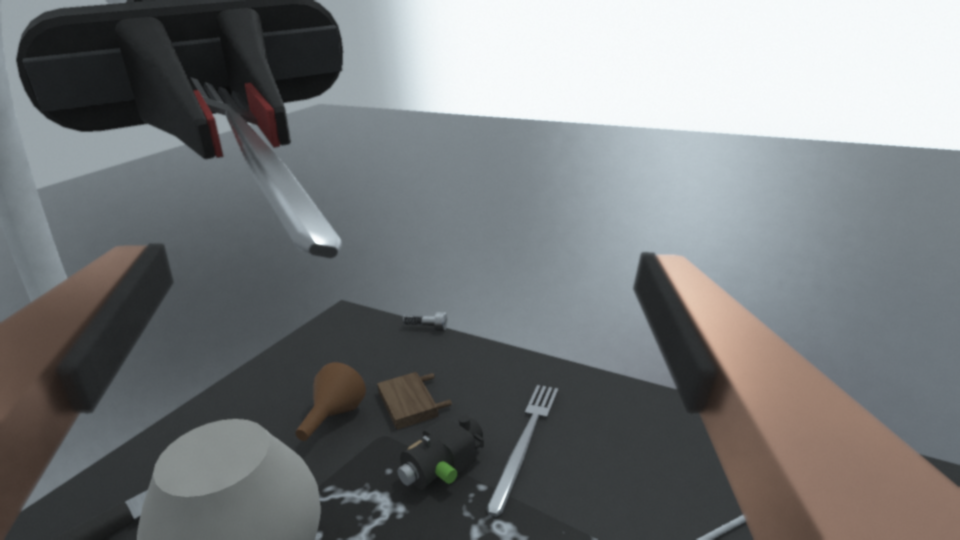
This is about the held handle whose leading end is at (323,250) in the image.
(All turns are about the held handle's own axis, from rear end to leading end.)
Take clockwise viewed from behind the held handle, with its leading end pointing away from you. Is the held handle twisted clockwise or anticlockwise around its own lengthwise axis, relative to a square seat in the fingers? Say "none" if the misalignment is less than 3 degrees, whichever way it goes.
anticlockwise
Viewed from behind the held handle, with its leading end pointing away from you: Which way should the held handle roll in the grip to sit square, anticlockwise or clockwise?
clockwise
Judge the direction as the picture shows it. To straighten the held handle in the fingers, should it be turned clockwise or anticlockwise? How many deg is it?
28 degrees anticlockwise
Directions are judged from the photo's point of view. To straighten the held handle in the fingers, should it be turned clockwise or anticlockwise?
anticlockwise
